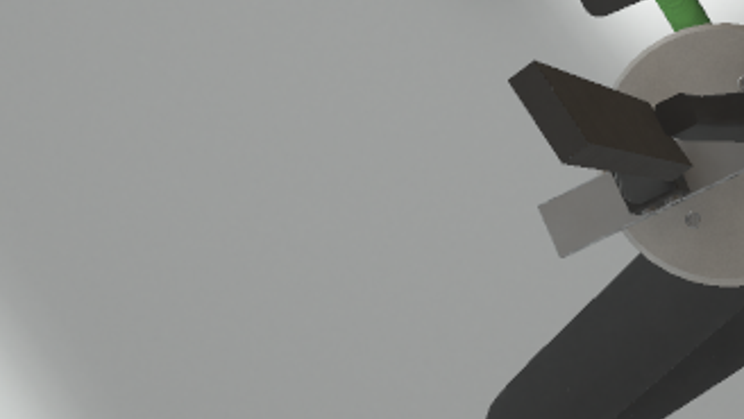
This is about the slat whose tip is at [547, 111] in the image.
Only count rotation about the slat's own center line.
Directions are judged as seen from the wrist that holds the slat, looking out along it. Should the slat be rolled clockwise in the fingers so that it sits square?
no

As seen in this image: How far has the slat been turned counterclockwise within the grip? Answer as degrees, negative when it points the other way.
9

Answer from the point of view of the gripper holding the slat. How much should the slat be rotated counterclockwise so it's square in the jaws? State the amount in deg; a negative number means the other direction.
9

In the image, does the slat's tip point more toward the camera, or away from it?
toward
